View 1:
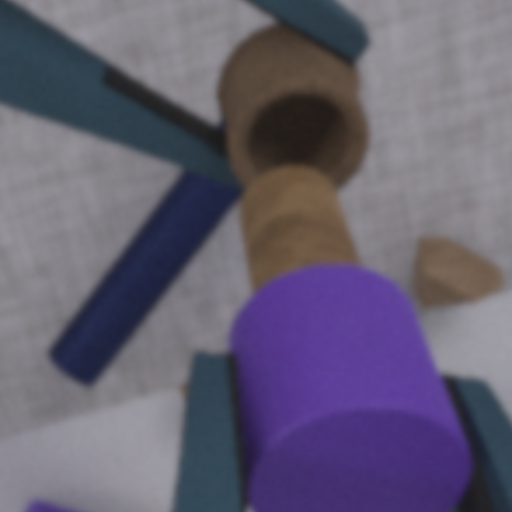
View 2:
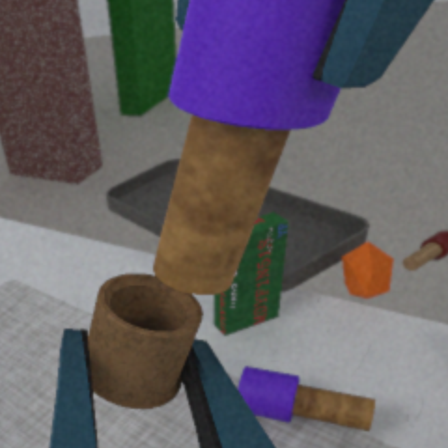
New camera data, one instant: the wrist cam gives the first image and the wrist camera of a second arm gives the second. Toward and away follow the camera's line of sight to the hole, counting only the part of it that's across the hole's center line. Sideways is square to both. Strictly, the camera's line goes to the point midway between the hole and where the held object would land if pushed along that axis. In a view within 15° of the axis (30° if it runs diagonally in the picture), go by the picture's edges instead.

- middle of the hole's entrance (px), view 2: [150, 301]
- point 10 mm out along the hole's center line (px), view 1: [305, 174]
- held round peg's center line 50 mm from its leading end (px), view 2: [268, 32]
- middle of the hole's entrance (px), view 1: [299, 146]
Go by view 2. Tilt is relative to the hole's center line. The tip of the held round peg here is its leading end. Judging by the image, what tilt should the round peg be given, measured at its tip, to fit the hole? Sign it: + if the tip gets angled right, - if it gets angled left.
-2°
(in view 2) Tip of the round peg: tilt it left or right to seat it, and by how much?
Left by 2°
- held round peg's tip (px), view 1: [288, 210]
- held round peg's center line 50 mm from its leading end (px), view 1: [334, 393]
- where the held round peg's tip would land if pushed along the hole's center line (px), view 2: [183, 296]
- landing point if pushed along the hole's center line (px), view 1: [284, 190]
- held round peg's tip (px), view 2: [191, 273]
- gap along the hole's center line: 7.2 mm
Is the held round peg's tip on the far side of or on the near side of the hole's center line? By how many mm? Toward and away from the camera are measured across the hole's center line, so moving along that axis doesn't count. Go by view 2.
far side, 6.3 mm
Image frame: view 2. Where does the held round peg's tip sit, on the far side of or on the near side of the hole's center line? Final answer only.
far side
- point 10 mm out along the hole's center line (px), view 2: [160, 267]
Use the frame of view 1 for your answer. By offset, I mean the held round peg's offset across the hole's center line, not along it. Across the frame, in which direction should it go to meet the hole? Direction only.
right
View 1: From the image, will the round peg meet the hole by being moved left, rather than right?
No
